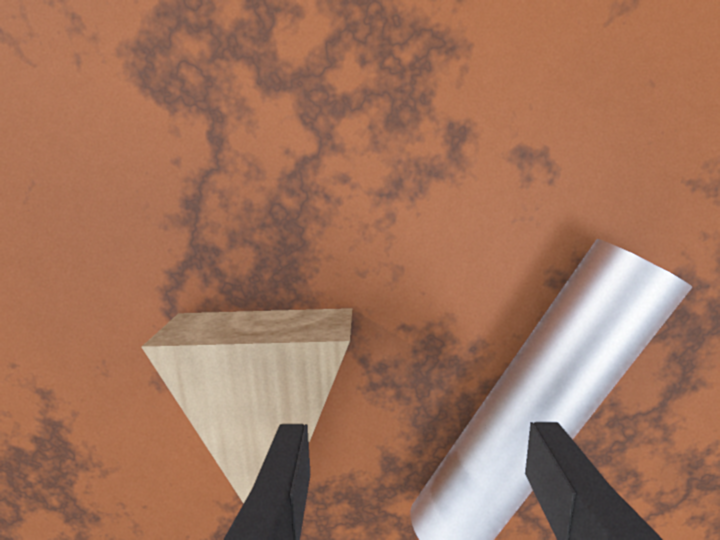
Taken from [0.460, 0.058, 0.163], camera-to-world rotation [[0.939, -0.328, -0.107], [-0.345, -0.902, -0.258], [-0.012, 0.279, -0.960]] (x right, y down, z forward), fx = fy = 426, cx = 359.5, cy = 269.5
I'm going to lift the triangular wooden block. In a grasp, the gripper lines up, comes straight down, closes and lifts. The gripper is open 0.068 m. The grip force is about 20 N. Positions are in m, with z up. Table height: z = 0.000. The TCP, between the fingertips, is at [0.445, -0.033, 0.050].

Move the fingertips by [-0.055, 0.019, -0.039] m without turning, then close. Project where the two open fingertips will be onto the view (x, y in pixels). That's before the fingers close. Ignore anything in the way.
[177, 384] and [346, 382]

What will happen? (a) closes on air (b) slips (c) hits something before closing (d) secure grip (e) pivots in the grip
d

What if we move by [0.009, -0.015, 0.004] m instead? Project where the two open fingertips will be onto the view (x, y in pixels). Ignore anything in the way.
[353, 488] and [573, 486]
